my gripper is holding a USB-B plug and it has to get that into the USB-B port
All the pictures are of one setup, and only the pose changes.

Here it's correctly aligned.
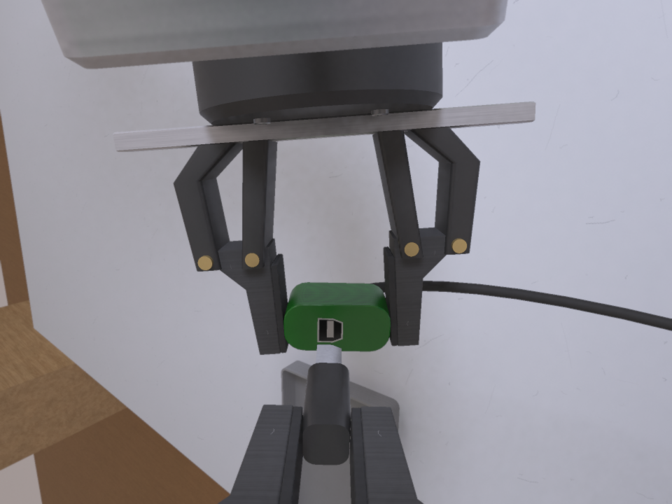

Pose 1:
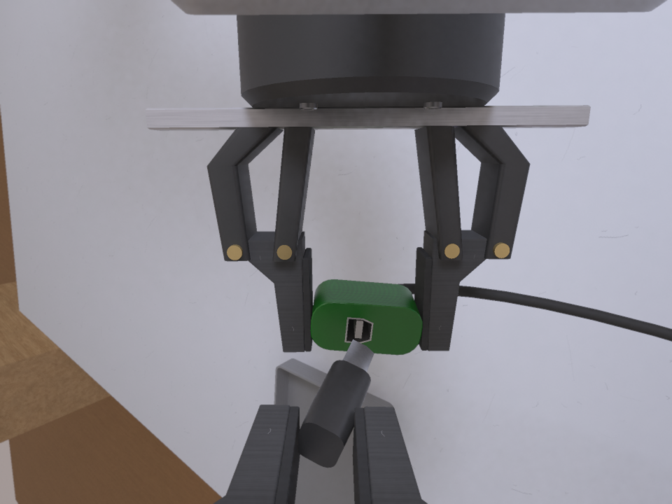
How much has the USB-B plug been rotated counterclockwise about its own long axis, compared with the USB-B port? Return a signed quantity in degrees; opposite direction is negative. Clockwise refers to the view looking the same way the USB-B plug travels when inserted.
-13.9
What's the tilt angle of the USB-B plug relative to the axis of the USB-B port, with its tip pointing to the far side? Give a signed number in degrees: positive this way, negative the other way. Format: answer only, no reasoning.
-1.8
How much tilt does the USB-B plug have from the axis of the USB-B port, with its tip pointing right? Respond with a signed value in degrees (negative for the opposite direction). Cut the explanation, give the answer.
18.6
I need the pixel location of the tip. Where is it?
(360, 354)
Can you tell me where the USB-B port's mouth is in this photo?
(359, 330)

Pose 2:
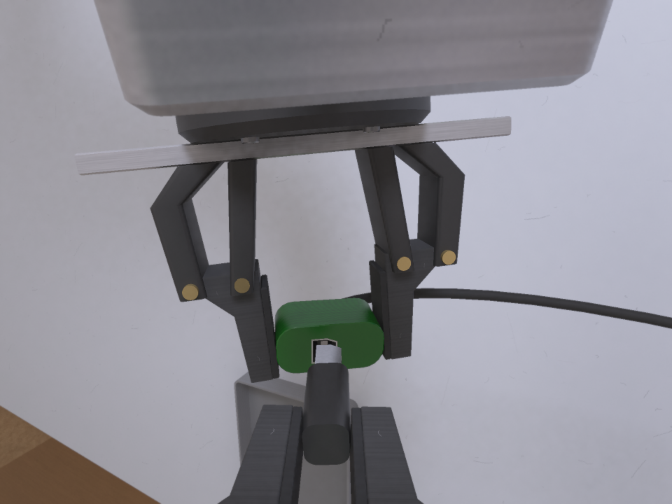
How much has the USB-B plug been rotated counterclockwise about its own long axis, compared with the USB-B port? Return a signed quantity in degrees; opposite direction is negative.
3.3
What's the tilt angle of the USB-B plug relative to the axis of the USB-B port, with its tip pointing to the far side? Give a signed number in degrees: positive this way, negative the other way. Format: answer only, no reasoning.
2.3
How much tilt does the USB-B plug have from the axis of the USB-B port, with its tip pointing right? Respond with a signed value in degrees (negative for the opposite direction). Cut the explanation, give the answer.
9.6
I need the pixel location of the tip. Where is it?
(329, 355)
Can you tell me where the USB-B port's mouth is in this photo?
(324, 350)

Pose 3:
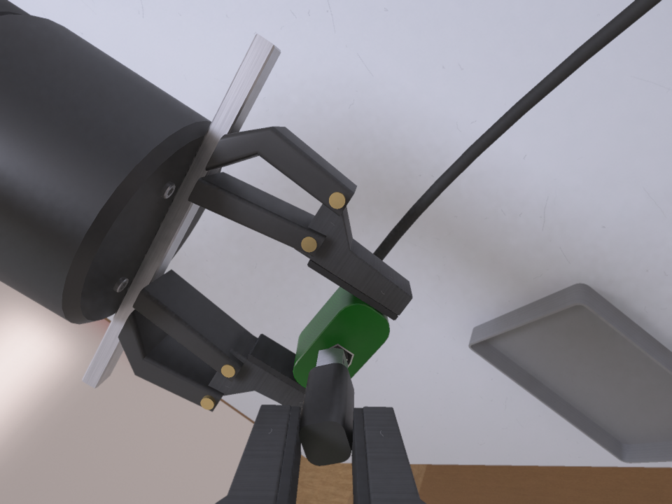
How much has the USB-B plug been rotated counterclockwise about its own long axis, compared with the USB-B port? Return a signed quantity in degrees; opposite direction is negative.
-37.5
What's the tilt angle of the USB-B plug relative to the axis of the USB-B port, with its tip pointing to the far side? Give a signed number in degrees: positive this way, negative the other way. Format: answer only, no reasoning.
2.2
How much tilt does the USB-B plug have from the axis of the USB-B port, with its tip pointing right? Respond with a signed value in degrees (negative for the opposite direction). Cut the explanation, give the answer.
2.8
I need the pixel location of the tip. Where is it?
(334, 358)
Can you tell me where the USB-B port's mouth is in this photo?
(337, 358)

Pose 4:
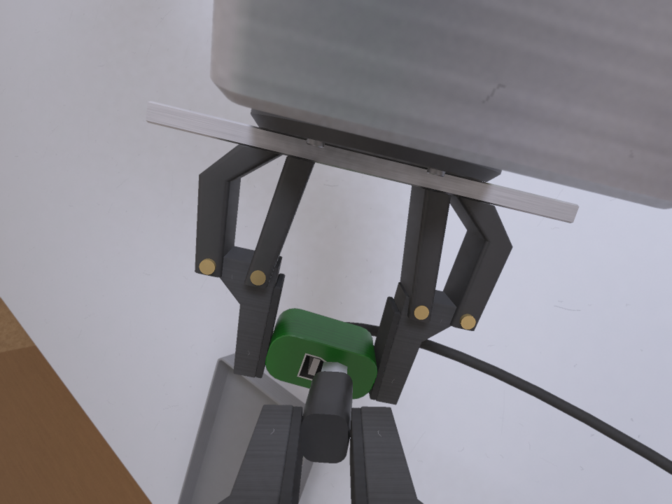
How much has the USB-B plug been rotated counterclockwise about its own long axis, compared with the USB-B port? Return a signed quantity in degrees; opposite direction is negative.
17.3
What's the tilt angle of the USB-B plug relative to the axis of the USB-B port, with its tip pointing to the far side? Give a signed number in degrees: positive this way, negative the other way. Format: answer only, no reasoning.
12.7
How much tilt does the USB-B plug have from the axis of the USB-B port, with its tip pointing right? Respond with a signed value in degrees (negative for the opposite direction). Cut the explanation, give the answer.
4.3
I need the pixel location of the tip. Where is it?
(335, 374)
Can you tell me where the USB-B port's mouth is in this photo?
(313, 368)

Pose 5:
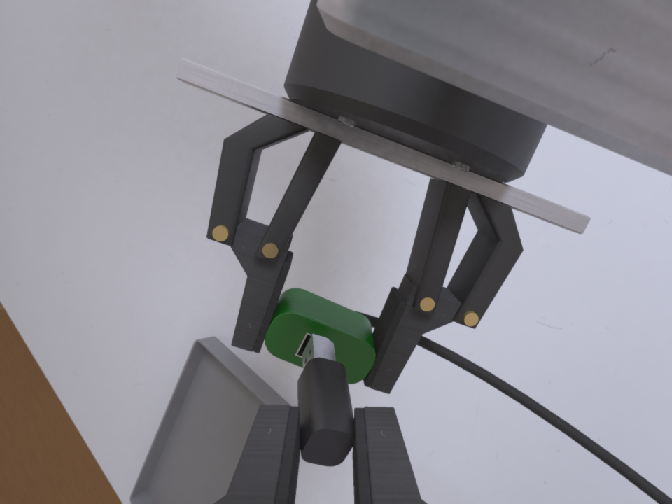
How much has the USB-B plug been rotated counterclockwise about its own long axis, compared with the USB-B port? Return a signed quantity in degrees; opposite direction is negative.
2.1
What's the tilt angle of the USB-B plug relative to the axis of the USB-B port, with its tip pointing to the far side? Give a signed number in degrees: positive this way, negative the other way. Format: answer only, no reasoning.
-6.8
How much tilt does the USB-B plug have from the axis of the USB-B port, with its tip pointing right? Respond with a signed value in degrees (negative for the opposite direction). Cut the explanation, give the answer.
-6.6
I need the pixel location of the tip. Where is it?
(318, 346)
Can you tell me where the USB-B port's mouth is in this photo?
(313, 348)

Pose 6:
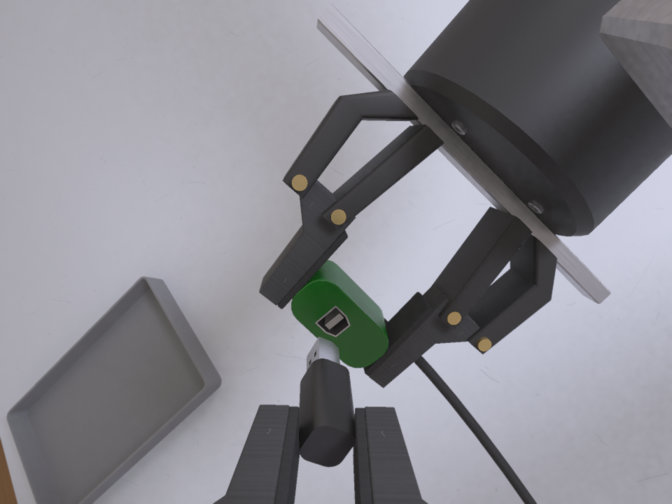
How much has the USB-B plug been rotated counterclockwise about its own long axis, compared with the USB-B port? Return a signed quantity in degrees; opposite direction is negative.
19.3
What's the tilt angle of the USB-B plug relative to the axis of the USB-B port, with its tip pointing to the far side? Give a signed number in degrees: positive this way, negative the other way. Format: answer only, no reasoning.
-4.1
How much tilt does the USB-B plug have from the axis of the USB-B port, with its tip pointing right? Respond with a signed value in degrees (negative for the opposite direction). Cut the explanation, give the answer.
-3.5
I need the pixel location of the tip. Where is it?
(323, 350)
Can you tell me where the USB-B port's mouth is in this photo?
(334, 322)

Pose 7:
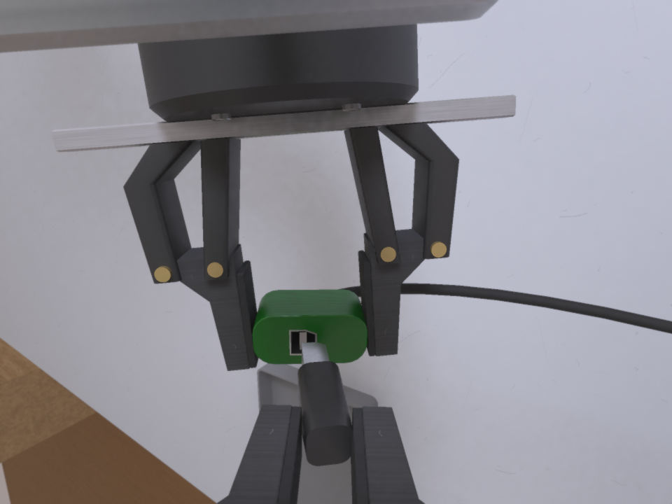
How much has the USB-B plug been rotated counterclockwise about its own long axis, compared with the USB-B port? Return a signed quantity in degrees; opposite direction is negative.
0.0
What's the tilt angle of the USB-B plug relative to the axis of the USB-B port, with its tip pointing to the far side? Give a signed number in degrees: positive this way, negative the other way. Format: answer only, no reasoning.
-1.4
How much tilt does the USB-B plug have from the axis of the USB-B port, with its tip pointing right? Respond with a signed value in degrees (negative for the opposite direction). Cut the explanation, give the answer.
-5.6
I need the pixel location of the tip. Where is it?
(313, 353)
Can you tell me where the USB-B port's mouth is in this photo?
(303, 342)
